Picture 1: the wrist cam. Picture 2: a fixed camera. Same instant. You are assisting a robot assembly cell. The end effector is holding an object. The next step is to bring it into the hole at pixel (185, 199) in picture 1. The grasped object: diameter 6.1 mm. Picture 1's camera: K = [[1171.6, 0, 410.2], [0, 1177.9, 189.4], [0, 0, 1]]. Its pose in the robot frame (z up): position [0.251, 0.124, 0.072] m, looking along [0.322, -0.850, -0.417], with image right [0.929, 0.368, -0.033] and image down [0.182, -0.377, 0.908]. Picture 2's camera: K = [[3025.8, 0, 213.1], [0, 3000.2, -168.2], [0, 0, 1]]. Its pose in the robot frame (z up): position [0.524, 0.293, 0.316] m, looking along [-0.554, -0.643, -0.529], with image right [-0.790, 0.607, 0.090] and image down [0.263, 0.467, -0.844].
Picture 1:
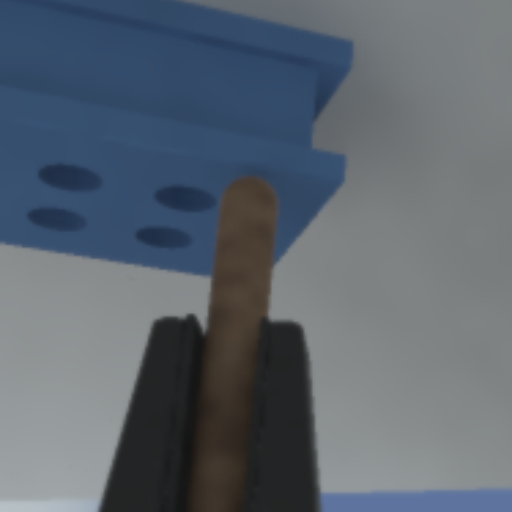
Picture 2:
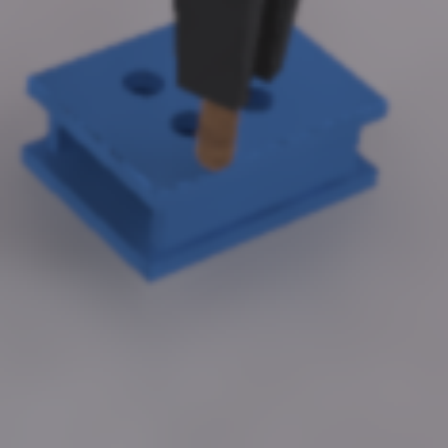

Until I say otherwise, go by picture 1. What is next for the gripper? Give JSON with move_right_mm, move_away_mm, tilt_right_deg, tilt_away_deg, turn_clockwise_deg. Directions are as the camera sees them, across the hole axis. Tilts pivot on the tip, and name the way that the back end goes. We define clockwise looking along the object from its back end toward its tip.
{"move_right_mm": -6.9, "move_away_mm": 10.8, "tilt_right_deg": 0, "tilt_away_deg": 1, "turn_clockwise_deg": 0}
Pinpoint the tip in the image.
(251, 179)
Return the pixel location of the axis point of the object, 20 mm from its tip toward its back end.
(233, 362)
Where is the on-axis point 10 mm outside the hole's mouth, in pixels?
(175, 282)
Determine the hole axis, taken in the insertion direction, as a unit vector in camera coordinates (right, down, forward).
[0.03, -0.91, 0.42]
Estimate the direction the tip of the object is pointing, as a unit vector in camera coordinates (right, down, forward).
[0.03, -0.90, 0.43]
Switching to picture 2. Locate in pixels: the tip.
(213, 165)
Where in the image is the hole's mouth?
(191, 124)
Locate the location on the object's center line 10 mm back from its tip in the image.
(219, 115)
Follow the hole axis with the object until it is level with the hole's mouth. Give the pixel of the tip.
(212, 173)
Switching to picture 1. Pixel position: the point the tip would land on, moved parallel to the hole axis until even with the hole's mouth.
(253, 165)
